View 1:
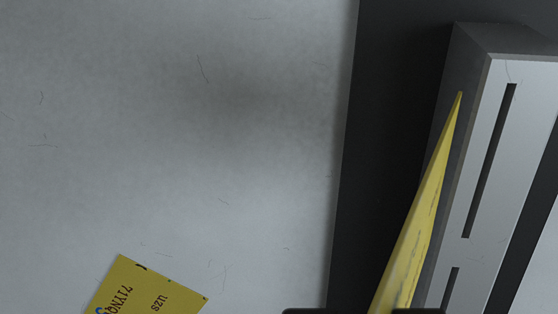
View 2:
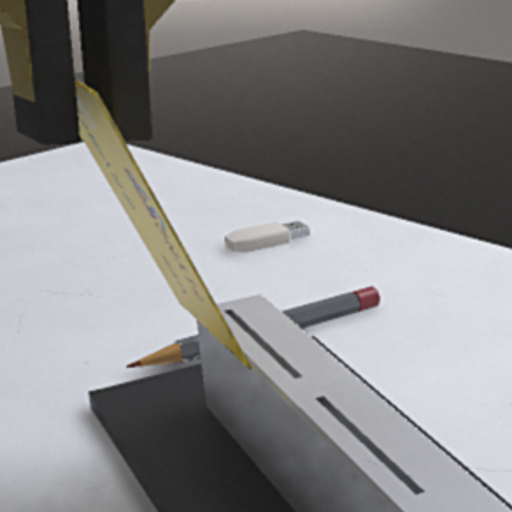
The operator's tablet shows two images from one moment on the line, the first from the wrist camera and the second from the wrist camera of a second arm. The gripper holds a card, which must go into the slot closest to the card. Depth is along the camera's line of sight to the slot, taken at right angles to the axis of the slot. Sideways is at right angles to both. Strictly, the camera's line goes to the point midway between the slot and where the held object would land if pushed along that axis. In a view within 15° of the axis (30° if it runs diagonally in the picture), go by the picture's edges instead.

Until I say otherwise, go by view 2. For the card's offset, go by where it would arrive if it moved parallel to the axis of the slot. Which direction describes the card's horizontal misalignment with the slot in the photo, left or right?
Left

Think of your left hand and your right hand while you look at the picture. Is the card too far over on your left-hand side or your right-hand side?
It's too far over on the left-hand side.

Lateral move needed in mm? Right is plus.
13.7 mm

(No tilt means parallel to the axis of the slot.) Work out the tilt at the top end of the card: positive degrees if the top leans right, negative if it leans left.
-20°

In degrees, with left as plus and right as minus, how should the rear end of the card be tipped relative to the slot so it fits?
-20°

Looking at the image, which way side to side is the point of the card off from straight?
Right

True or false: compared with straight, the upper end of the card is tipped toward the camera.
True

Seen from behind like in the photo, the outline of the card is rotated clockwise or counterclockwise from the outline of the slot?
counterclockwise

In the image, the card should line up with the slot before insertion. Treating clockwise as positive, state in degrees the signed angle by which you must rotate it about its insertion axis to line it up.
+2°

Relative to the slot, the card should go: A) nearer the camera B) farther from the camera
B

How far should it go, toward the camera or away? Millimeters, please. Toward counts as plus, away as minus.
-4.8 mm

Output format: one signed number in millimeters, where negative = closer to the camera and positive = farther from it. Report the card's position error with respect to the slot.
-4.8
